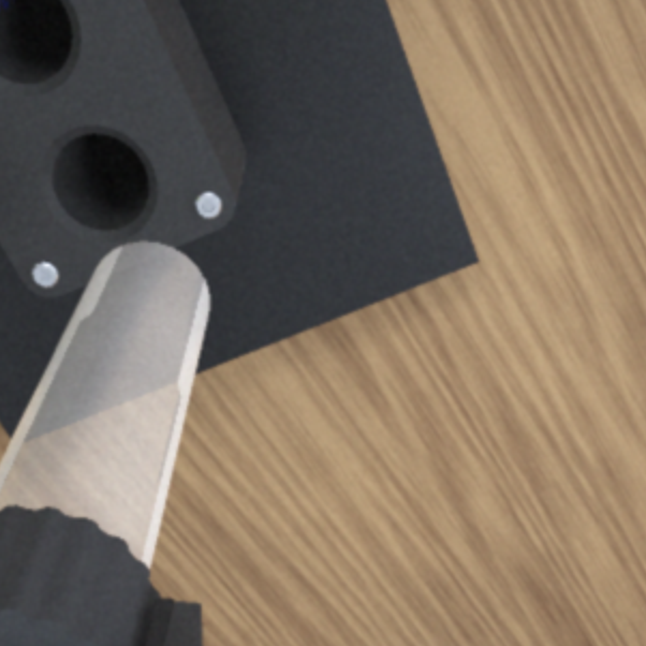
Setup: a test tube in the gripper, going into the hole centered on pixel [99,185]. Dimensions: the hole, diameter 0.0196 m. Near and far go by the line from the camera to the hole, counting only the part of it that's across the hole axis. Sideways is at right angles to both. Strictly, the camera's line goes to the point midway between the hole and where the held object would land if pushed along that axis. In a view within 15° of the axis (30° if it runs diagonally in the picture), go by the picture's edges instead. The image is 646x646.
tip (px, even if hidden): [151, 296]
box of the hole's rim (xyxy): [50, 135, 147, 233]
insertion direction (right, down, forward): [-0.03, -0.52, 0.85]
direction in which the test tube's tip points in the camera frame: [-0.02, -0.55, 0.84]
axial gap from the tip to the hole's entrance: 65.9 mm
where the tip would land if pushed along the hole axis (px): [193, 182]
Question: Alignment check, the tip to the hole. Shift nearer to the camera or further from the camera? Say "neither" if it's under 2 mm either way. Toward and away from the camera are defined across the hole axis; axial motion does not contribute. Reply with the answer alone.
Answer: further
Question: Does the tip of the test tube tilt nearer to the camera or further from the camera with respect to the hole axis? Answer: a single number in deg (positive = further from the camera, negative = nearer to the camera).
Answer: -2
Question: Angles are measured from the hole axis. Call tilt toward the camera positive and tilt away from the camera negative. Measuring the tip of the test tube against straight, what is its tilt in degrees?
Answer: +2°
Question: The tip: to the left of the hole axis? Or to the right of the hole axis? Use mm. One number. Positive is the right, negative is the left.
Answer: +16.0
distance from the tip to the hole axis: 19.1 mm
